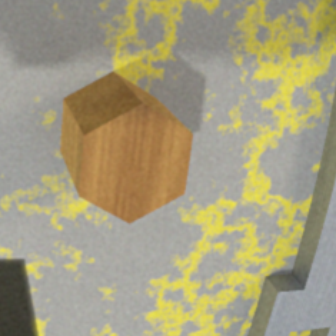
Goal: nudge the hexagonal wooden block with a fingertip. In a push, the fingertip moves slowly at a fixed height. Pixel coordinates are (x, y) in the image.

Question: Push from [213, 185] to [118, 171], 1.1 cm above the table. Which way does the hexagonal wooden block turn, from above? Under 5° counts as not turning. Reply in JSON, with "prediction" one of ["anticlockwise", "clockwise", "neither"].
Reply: {"prediction": "clockwise"}
